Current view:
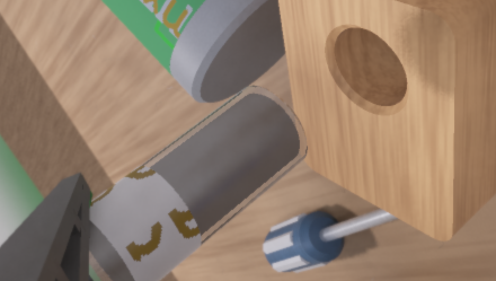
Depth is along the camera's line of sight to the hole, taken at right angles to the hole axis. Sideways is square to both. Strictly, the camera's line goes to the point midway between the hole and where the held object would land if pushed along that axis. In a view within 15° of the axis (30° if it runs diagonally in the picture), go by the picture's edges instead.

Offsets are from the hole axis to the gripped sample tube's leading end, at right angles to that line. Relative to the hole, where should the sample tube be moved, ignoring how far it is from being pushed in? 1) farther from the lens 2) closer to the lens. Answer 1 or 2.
2

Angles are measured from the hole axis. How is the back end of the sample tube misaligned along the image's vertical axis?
Tilted down

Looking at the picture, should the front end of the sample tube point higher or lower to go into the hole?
lower

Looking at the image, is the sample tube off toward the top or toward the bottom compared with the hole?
It's off toward the top of the image.

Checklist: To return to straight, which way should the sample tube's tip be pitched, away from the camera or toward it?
The tip should be pitched 1.8° away from the camera.

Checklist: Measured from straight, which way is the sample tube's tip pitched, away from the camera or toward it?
The tip is pitched 1.8° toward the camera.

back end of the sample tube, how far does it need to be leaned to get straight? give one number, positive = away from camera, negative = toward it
-1.8°
